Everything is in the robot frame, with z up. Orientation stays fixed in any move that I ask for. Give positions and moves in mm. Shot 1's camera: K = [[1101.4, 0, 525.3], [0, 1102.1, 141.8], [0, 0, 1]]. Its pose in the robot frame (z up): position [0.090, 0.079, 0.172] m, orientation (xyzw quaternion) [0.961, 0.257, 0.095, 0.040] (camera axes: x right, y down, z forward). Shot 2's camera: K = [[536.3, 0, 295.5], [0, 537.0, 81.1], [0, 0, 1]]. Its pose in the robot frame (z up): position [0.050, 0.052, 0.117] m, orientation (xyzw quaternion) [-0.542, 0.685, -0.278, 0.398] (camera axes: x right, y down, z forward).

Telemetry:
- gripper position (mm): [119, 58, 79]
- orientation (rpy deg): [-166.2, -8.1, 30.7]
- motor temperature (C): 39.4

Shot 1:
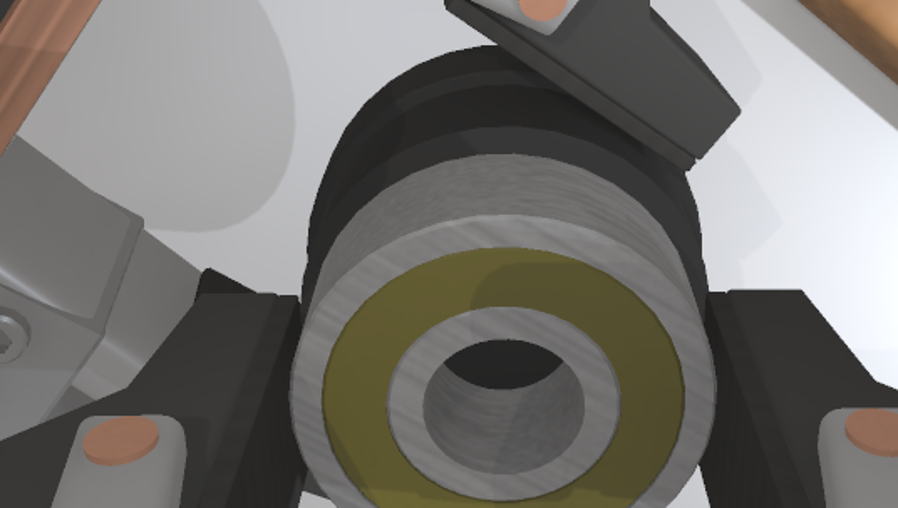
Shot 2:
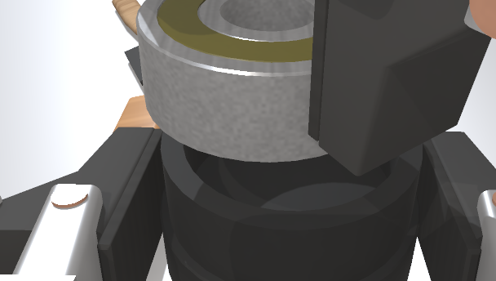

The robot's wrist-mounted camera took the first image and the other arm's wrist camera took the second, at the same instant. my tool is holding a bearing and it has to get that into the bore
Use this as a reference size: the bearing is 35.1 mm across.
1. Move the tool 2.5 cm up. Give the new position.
[119, 58, 104]
